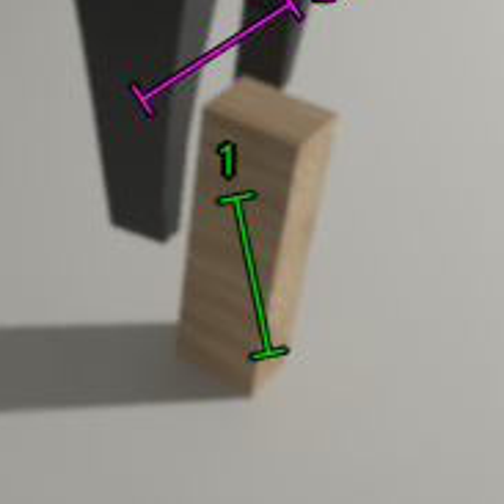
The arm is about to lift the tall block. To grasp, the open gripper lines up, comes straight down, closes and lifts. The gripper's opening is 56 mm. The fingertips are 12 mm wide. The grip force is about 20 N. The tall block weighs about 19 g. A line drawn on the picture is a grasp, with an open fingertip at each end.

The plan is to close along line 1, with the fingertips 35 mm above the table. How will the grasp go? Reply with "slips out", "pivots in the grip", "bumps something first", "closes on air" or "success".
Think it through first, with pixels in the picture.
Open fingertips: [268, 353] and [236, 198]
Way in: clear.
The fingers overlap it by 44 mm from their tips.
Width at the pads: 27 mm
Once gripped, the pads press on it head-on.
Weight: about 19 g
Center of mass: [247, 247], 1 mm horizontally from the middle of where it's gripped
The pads can hold that.
Answer: success
